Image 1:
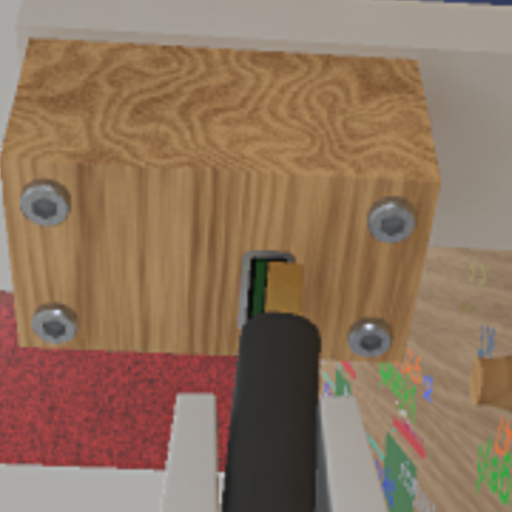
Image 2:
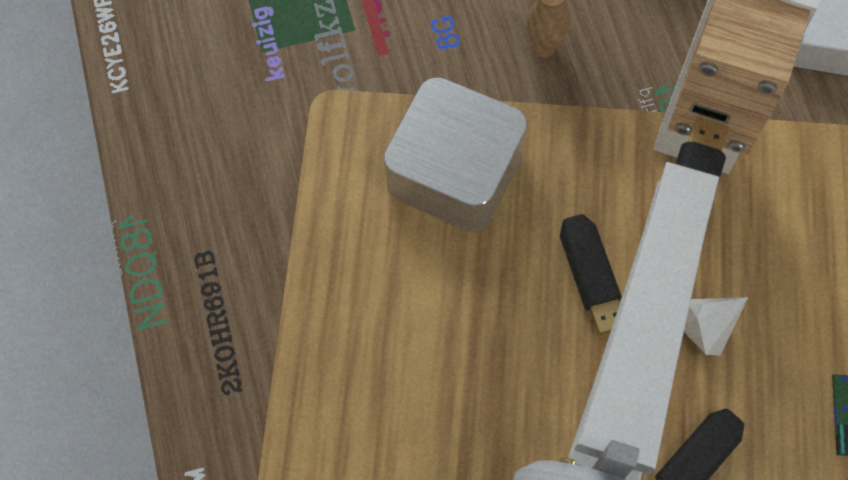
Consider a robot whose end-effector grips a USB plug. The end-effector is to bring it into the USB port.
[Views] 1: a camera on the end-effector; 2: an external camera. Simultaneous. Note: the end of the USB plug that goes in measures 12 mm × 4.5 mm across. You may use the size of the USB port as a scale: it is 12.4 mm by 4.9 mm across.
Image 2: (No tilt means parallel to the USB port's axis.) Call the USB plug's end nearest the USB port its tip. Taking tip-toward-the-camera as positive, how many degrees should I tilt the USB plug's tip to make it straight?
4 degrees
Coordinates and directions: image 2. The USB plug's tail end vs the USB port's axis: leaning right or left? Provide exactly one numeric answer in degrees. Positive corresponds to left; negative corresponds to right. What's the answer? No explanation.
-1
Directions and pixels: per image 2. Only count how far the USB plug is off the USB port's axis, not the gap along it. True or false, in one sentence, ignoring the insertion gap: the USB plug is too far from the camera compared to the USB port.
True, it is too far from the camera.
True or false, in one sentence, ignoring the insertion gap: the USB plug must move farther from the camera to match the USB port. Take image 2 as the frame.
False, it must not move farther from the camera.
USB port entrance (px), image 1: [265, 293]
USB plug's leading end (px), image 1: [282, 297]
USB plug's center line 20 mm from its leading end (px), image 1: [274, 403]
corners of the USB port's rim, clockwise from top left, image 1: [250, 256], [287, 257], [280, 327], [245, 326]
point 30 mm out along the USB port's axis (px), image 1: [269, 458]
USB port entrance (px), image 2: [709, 113]
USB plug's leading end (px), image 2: [711, 124]
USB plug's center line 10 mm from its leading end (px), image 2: [704, 147]
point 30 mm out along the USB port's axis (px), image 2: [686, 184]
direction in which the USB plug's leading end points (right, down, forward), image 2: [0.35, -0.84, 0.41]
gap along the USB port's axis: 3.1 mm
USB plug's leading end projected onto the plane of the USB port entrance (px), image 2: [714, 117]
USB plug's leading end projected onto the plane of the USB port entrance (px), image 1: [282, 282]
